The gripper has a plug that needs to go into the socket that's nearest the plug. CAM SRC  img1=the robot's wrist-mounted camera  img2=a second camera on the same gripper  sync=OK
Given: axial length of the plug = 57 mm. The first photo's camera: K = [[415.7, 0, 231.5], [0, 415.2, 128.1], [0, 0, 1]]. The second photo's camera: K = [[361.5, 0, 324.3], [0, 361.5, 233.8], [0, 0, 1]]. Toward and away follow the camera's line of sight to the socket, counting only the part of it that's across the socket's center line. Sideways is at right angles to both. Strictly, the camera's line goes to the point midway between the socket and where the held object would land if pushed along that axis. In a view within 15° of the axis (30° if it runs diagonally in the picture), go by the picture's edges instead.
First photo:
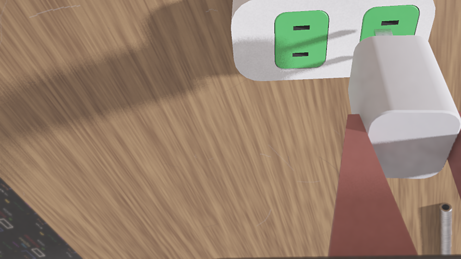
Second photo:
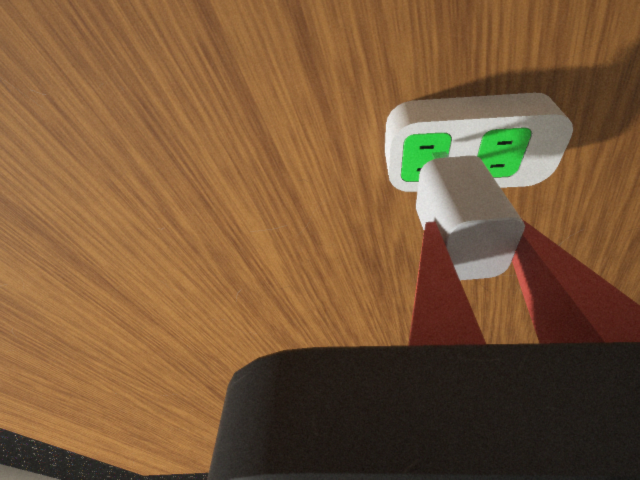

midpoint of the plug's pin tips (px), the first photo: (379, 43)
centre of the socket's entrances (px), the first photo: (387, 36)
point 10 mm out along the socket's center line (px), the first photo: (393, 49)
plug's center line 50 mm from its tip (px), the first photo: (403, 131)
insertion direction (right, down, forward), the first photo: [0.03, -0.67, 0.74]
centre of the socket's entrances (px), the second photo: (425, 158)
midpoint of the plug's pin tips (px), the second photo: (436, 164)
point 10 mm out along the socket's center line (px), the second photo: (428, 171)
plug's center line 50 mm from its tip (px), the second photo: (473, 238)
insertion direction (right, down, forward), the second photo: [0.02, -0.72, 0.69]
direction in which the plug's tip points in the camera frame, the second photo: [-0.04, -0.68, 0.73]
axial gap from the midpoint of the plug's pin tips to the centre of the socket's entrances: 0.0052 m
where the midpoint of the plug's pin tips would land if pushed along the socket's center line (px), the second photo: (434, 158)
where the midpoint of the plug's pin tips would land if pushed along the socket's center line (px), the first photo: (376, 37)
